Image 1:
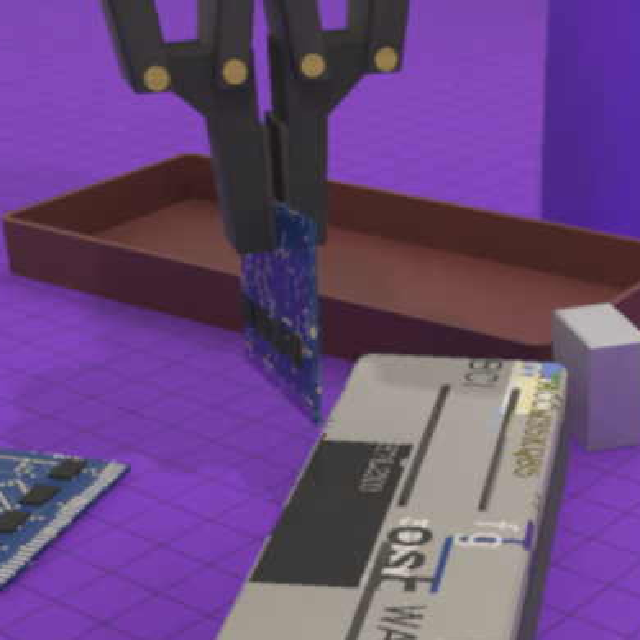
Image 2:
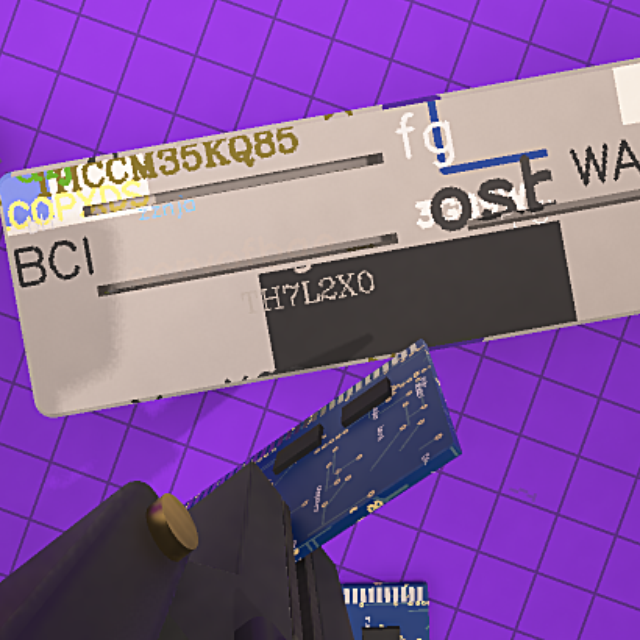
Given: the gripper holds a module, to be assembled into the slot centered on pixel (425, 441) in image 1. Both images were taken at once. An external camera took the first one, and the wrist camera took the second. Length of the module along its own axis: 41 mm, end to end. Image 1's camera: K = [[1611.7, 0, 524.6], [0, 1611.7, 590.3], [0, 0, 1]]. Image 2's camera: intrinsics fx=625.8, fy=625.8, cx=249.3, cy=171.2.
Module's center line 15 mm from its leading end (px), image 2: (278, 477)
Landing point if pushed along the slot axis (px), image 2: (285, 411)
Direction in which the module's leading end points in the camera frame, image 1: [-0.02, 0.93, 0.36]
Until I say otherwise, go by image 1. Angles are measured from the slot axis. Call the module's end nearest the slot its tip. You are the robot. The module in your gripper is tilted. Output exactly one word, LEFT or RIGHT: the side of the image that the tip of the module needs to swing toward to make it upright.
RIGHT
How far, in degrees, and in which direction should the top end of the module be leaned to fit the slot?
1.9° to the left
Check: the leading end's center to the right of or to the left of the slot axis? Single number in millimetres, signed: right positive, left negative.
-31
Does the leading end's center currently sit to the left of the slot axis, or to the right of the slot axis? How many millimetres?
Left, 31 mm
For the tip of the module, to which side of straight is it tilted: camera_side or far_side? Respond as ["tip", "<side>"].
["tip", "camera_side"]
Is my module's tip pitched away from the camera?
No.
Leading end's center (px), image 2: (288, 435)
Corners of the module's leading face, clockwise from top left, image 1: (246, 361), (252, 361), (320, 424), (312, 424)
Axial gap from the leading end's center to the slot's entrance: 12 mm
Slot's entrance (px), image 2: (247, 264)
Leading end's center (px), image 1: (280, 390)
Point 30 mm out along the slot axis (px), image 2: (244, 293)
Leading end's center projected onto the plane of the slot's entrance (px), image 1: (284, 438)
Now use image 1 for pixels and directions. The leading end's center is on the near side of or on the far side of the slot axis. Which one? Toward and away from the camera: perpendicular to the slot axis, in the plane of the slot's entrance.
Far side
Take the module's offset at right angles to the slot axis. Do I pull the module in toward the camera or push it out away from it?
Pull it in toward the camera, 4 mm.
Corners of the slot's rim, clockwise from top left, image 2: (99, 285), (394, 233), (396, 243), (101, 296)
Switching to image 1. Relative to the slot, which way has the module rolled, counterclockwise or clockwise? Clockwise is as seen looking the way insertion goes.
Counterclockwise
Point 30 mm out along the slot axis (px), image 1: (421, 312)
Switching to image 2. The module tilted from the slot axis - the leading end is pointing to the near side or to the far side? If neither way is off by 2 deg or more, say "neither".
neither
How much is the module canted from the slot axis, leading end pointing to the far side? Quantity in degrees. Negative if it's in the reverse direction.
-1.4
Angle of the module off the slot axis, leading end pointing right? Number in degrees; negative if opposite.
+9.8
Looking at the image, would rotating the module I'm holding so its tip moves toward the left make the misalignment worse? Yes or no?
No
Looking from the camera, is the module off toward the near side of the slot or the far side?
Far side
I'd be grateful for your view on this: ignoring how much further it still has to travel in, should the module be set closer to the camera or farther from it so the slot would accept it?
closer
